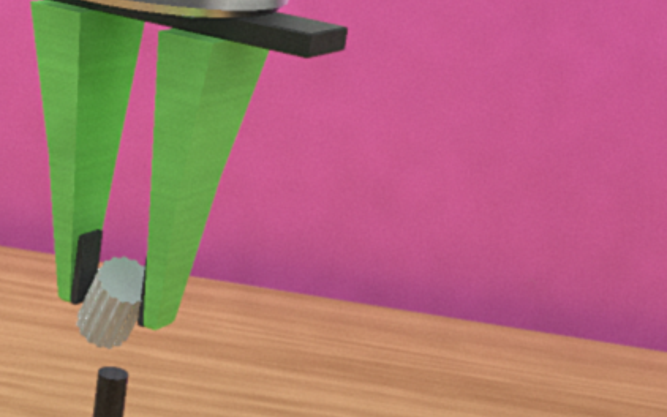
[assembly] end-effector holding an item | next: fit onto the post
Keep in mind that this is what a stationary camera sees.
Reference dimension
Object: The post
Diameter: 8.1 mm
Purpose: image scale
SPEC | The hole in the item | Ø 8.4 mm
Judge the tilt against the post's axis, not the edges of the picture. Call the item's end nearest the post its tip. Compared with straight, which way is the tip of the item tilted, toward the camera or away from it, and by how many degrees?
Away from the camera, 30°

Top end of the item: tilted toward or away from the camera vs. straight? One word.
toward

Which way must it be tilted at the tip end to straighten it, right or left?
right

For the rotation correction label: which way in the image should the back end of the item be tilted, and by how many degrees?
Left, 13°

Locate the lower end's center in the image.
(103, 325)

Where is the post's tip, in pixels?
(113, 372)

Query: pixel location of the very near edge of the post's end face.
(112, 379)

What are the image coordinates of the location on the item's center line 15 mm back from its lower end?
(119, 292)

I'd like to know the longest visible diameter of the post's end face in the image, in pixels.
31

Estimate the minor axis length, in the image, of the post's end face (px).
13

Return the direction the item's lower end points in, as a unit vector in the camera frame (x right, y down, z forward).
[-0.27, 0.65, 0.71]

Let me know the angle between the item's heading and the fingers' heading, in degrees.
36

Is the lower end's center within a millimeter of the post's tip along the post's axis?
No

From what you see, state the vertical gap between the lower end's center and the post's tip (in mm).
12.8

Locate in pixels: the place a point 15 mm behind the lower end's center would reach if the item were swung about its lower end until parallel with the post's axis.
(109, 271)

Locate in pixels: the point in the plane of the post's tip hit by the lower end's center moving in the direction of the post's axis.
(97, 370)
